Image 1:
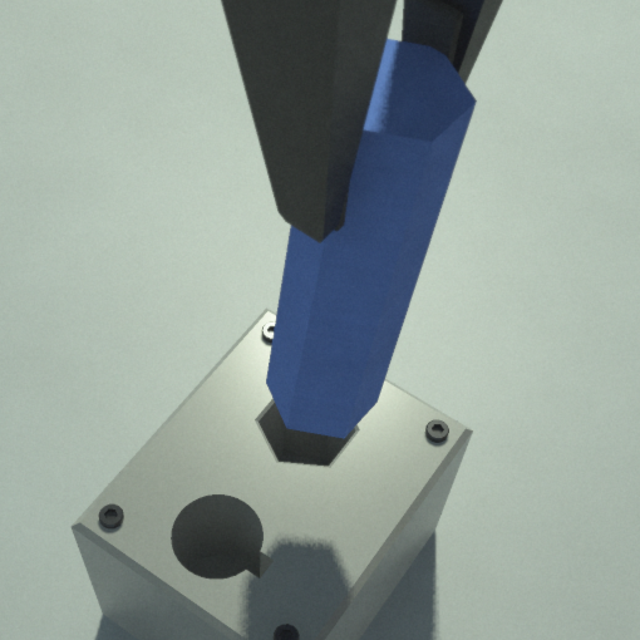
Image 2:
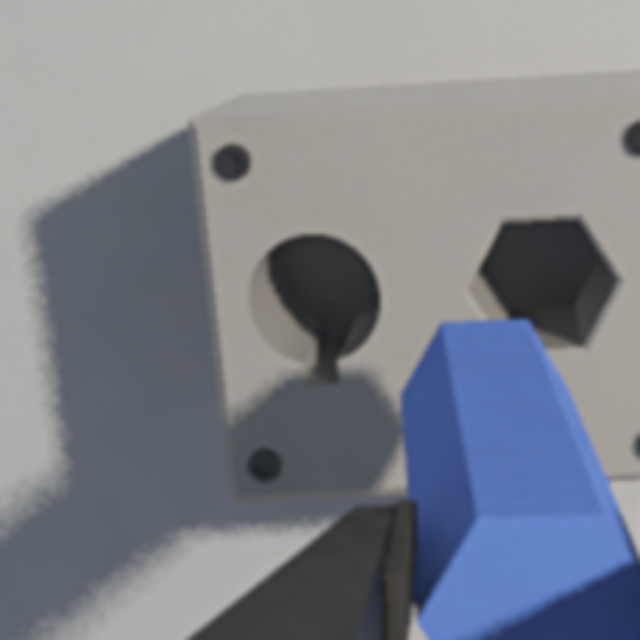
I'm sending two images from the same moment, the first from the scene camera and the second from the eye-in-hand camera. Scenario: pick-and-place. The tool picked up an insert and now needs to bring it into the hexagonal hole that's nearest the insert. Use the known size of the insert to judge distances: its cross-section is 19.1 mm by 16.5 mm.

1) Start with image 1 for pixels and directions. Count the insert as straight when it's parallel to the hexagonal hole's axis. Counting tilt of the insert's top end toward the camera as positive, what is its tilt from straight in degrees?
-3°
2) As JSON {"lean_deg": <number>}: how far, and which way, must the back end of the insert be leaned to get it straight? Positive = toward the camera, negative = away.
{"lean_deg": 3}
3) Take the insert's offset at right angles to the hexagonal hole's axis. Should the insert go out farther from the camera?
Yes
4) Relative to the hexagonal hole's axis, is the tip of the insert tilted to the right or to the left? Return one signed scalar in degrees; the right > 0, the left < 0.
-4
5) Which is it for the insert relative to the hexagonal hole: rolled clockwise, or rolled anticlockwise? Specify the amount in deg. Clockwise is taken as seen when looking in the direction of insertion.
clockwise, 3°
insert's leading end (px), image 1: (321, 392)
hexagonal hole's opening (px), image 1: (307, 424)
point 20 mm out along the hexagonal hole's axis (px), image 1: (312, 369)
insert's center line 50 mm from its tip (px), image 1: (374, 174)
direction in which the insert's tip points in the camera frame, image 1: [-0.11, 0.53, 0.84]
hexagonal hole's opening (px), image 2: (543, 286)
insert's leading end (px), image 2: (484, 391)
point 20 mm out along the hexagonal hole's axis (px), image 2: (547, 316)
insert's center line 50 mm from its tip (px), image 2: (524, 551)
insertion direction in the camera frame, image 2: [0.00, -0.28, 0.96]
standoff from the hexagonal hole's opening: 28 mm
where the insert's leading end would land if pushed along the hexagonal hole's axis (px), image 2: (486, 339)
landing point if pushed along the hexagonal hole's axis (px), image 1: (312, 470)
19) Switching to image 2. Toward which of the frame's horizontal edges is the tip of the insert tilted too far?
Toward the top edge
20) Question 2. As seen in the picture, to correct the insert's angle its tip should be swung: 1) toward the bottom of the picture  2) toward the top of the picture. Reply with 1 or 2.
1
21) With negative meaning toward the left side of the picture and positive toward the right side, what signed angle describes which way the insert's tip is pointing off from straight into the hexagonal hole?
-4°
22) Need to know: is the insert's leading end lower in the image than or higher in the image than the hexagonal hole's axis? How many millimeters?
lower, 7 mm
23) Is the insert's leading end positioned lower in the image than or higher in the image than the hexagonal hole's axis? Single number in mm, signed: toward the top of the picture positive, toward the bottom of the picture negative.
-7
